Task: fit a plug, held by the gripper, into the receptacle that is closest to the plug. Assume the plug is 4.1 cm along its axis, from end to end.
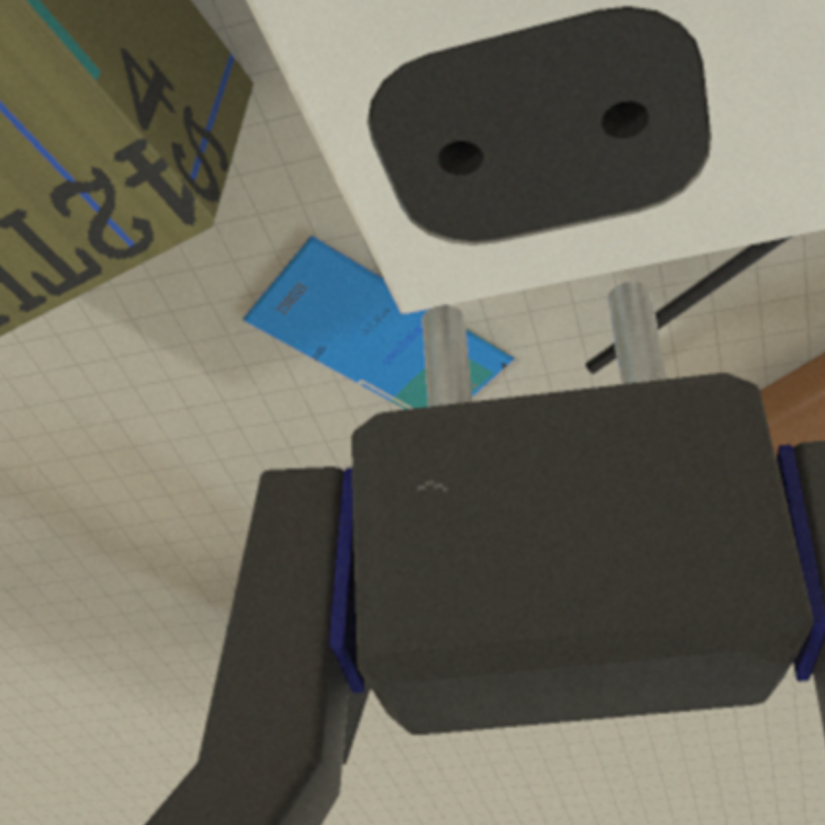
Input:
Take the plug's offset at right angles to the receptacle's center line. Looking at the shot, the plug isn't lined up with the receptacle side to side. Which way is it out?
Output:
Left
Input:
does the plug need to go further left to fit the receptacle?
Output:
no
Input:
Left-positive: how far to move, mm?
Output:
-2.1 mm
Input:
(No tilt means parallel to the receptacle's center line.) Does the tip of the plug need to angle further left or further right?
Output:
Further right
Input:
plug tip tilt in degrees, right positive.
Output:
-2.3
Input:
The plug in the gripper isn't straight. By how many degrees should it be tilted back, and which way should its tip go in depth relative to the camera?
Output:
4.9°, tip away from the camera
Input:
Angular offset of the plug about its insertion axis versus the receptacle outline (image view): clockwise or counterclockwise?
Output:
clockwise
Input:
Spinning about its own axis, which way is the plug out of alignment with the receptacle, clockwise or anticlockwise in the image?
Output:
It's out clockwise.
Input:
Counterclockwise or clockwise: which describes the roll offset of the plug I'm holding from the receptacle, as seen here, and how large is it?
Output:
Clockwise, 9.3°.
